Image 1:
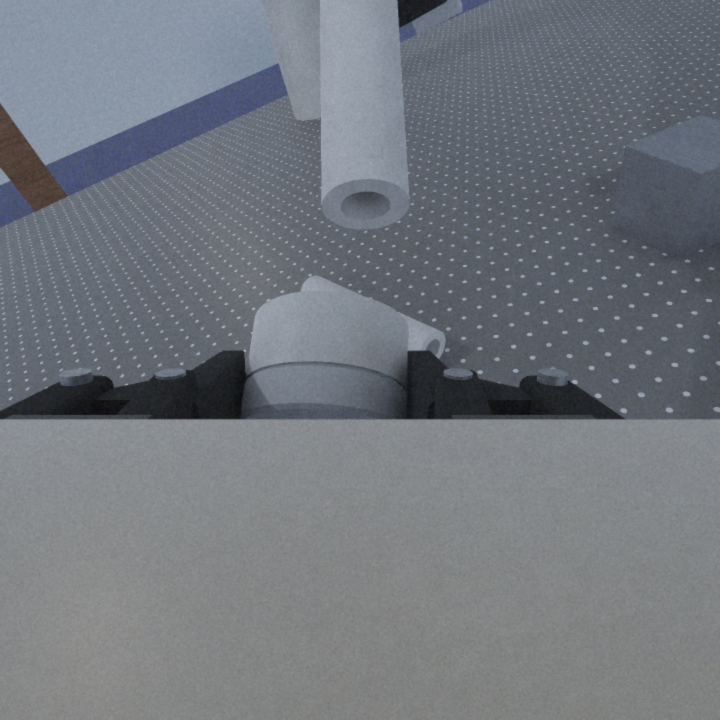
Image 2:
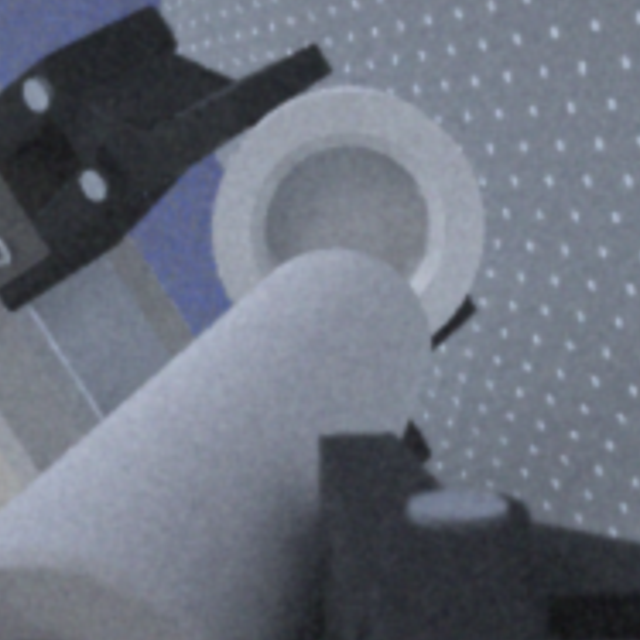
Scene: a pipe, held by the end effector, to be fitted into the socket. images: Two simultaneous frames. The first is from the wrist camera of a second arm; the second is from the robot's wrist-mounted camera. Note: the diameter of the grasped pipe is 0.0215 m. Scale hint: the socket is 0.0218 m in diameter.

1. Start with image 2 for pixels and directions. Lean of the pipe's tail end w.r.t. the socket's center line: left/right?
left

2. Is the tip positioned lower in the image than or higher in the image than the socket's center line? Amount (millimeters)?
lower, 9 mm
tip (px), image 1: [365, 206]
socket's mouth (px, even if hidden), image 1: [332, 330]
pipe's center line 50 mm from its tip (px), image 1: [359, 42]
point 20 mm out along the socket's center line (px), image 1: [338, 257]
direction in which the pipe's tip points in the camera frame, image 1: [0.03, 0.97, -0.24]
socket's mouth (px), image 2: [347, 231]
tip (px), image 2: [335, 343]
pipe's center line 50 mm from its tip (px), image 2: [252, 462]
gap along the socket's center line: 31 mm
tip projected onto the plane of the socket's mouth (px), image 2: [331, 297]
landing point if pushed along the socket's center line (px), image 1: [358, 318]
